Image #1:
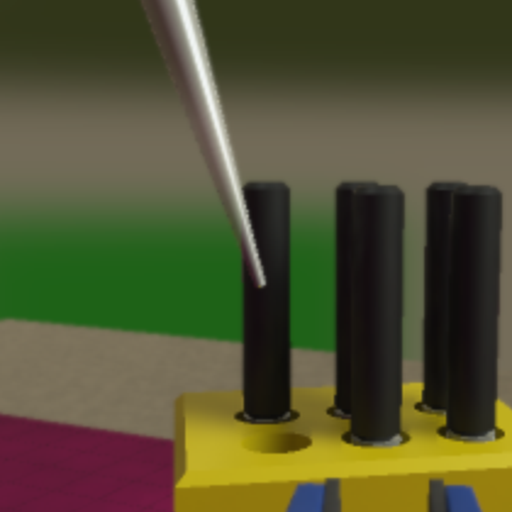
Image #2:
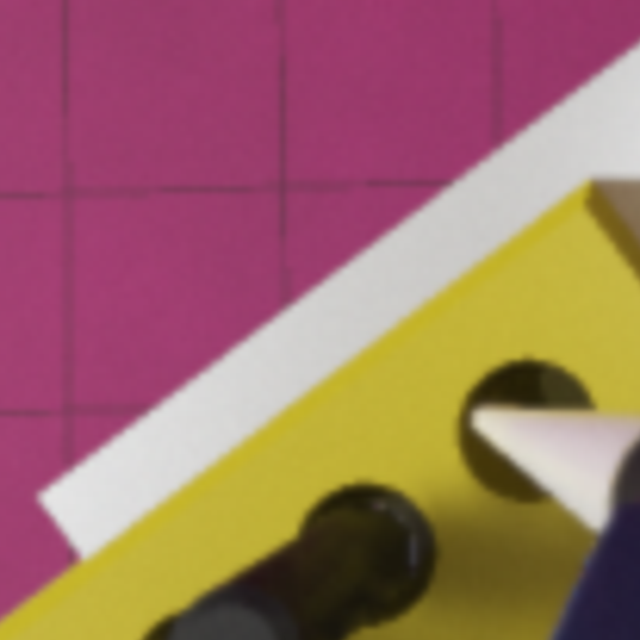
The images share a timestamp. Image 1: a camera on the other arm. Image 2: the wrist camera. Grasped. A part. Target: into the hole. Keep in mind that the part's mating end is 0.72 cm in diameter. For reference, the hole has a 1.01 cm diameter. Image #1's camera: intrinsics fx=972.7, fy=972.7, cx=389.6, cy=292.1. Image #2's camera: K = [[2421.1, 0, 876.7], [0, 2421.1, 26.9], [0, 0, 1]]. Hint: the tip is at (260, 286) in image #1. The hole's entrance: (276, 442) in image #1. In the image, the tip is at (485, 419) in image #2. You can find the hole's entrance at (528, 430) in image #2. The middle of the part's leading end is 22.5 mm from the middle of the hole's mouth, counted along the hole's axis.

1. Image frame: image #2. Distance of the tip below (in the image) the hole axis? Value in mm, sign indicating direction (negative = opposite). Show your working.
Tip at (485, 419), hole at (528, 430)
Gap along the axis ≈ 22.5 mm
Pushed straight in, it lands at (535, 388)
Its miss has a component of 42.5 px up in the image
Scale that way ≈ 14.29 px/mm
Offset = 42.5 / 14.29 = 3.0 mm
=> -3.0
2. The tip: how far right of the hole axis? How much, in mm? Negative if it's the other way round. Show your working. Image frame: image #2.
Tip at (485, 419), hole at (528, 430)
Gap along the axis ≈ 22.5 mm
Pushed straight in, it lands at (535, 388)
Its miss has a component of 7.2 px right
Scale that way ≈ 14.18 px/mm
Offset = 7.2 / 14.18 = 0.5 mm
=> +0.5
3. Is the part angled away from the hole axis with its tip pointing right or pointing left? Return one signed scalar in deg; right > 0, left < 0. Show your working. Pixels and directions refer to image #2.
Tip at (485, 419)
30 mm back along its center line: (605, 465)
If it were straight, that would be at (388, 478)
The difference has a component of 210.7 px right
At about 20.28 px/mm, that's 210.7 / 20.28 = 10.4 mm
Its back end leans asin(10.4 / 30) = 20° that way, so its tip points left
=> -20
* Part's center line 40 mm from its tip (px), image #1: (169, 5)
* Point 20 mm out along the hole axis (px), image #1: (275, 302)
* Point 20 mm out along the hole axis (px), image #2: (483, 463)
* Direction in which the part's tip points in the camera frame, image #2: [-0.35, 0.07, 0.93]
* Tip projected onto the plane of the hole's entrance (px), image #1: (262, 447)
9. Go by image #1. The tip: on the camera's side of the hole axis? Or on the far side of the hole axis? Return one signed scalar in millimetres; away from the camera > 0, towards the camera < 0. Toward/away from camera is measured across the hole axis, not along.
-2.3
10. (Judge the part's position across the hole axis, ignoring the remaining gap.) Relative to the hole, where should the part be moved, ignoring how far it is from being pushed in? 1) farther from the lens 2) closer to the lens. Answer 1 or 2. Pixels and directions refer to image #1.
1
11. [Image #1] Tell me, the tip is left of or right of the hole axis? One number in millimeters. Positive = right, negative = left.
-2.0
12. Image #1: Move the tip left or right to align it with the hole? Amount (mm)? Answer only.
Right, 2.0 mm
